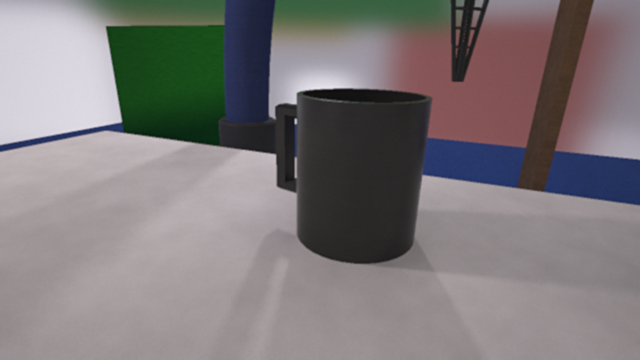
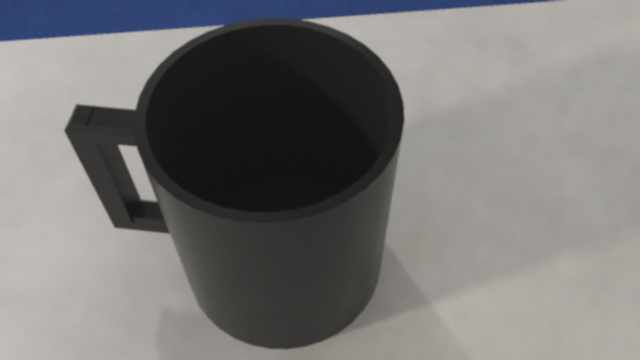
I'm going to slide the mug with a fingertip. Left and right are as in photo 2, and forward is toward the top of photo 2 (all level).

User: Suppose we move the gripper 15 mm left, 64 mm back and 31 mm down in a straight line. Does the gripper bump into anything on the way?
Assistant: Yes.
